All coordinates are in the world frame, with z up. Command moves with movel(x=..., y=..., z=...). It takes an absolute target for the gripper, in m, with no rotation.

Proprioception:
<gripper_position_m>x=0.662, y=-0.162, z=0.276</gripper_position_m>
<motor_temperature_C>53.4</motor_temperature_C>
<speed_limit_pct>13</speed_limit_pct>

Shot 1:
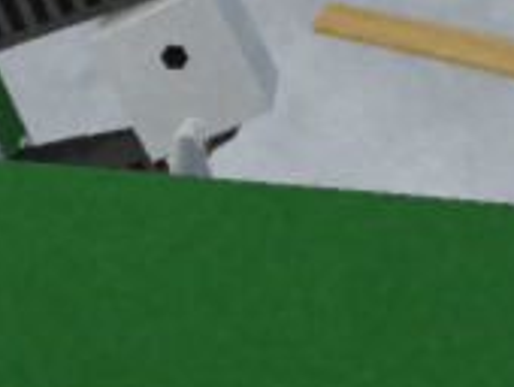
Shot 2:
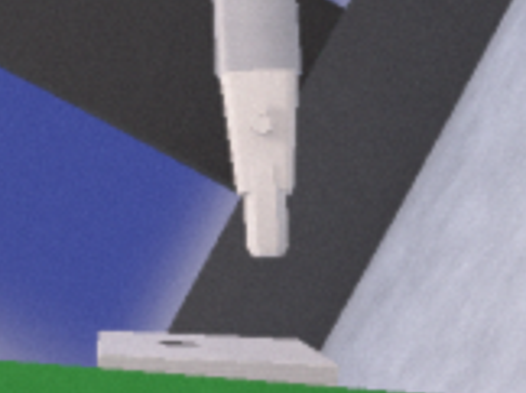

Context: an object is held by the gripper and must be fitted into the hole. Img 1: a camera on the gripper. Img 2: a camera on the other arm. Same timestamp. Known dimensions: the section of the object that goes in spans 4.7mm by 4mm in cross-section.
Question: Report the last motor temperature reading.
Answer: 53.4 C
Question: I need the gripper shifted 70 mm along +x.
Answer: movel(x=0.732, y=-0.162, z=0.276)
